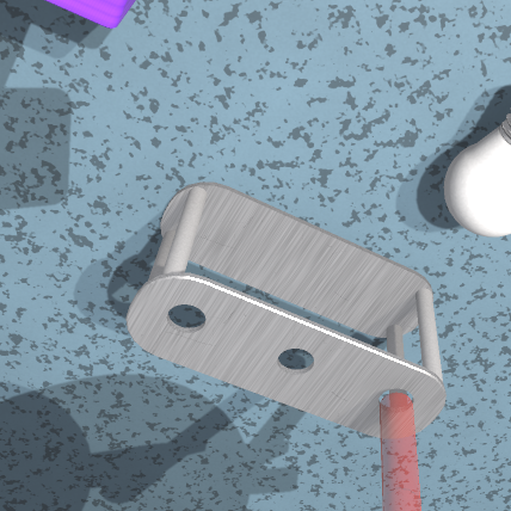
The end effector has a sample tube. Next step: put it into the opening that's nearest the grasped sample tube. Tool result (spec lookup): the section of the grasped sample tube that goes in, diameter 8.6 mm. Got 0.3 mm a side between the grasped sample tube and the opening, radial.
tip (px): (396, 402)
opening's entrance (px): (396, 401)
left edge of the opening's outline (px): (378, 402)
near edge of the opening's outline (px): (395, 388)
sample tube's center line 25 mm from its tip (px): (401, 493)
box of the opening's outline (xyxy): [378, 388, 413, 412]
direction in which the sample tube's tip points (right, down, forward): [-0.03, -0.50, 0.87]
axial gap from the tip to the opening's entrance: 0.0027 m
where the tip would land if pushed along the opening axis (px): (395, 394)
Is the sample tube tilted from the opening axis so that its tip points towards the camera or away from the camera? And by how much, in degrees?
0 degrees
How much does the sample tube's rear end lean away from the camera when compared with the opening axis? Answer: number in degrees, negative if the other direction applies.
0
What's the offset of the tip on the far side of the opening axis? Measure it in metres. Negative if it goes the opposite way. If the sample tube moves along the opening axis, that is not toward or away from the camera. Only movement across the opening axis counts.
-0.0025
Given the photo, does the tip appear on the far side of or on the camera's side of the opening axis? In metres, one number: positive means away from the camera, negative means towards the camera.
-0.0025
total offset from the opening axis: 0.0025 m
